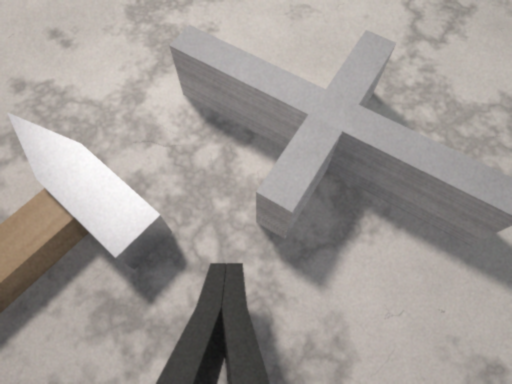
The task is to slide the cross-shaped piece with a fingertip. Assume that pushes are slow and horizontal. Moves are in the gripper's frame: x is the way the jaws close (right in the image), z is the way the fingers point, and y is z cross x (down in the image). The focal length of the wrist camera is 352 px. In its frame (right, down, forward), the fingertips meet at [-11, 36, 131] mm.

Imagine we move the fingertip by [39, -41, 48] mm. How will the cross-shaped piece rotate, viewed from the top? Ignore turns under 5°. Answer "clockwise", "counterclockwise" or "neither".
neither

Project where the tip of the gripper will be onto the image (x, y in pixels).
[319, 143]

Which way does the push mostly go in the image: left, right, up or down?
up

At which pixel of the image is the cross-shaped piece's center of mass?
[326, 132]

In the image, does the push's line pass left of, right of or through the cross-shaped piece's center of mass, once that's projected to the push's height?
Through it
